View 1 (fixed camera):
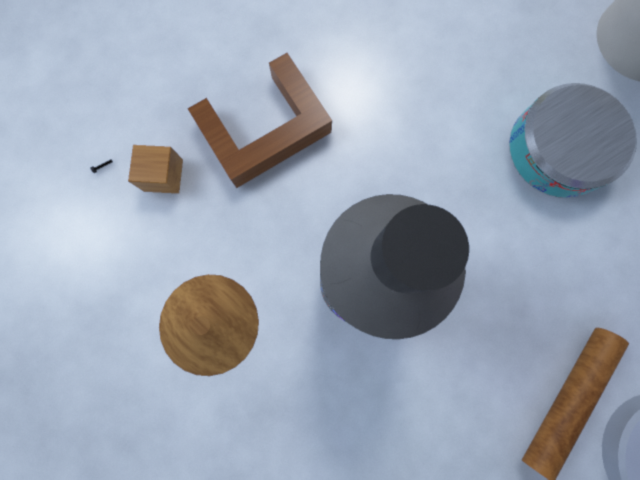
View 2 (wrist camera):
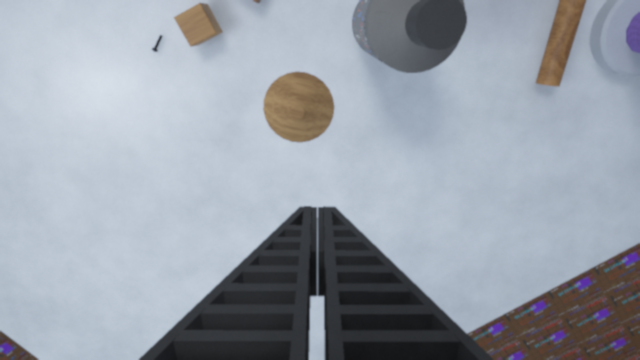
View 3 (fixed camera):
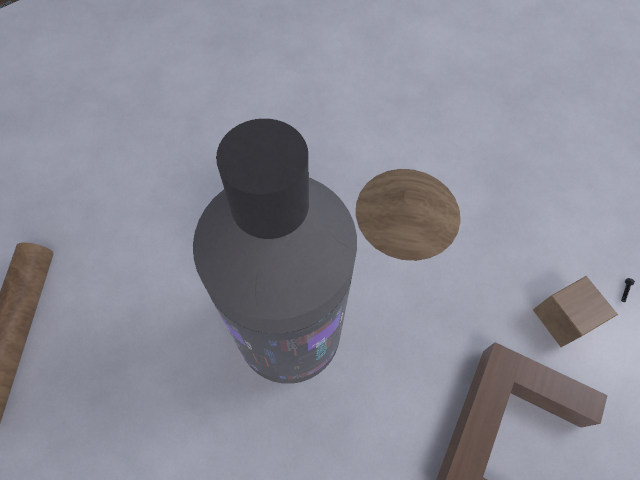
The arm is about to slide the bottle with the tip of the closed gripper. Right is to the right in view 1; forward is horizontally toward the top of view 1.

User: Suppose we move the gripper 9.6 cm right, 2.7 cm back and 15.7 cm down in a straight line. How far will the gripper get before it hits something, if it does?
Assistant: All the way
